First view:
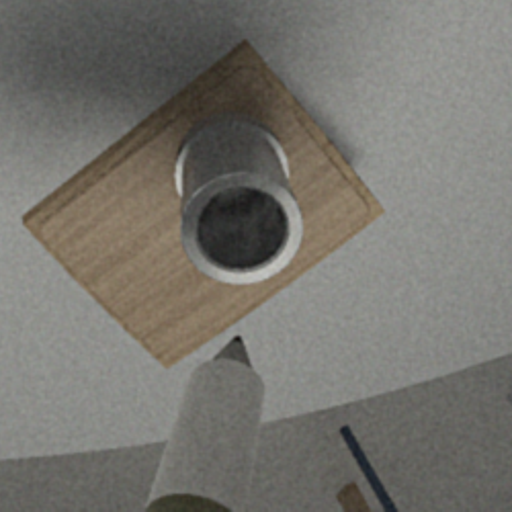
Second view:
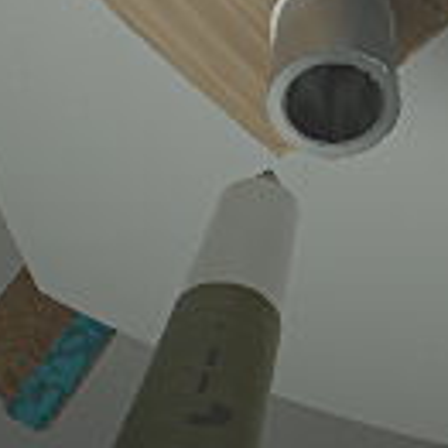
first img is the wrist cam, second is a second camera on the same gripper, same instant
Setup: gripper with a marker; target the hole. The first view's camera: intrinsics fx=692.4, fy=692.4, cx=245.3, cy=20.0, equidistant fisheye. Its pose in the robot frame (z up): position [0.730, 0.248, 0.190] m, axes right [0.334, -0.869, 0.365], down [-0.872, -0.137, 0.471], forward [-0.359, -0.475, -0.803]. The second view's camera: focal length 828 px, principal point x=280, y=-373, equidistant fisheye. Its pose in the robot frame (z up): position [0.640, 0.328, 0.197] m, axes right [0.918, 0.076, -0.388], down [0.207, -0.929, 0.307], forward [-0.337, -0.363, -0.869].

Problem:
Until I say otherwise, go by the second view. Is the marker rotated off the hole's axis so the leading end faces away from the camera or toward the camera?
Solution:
away

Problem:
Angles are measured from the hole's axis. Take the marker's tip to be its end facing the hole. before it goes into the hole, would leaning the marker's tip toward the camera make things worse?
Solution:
no

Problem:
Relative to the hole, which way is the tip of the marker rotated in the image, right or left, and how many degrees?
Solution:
Right, 3 degrees

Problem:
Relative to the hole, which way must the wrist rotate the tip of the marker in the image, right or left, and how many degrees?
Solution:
Left, 3 degrees

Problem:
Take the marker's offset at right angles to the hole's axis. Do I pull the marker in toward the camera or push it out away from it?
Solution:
Push it out away from the camera, 1 mm.
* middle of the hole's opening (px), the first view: x=242, y=231
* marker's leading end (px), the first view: x=238, y=337
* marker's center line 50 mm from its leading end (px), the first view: x=201, y=489
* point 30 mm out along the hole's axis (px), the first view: x=251, y=283
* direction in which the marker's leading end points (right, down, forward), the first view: [0.12, -0.14, 0.98]
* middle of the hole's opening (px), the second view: x=333, y=106
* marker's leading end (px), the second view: x=269, y=172
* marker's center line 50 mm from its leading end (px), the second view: x=234, y=294
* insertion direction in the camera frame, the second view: [0.05, 0.03, 1.00]
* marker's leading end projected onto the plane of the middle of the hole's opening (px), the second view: x=277, y=99
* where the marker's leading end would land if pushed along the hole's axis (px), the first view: x=230, y=275
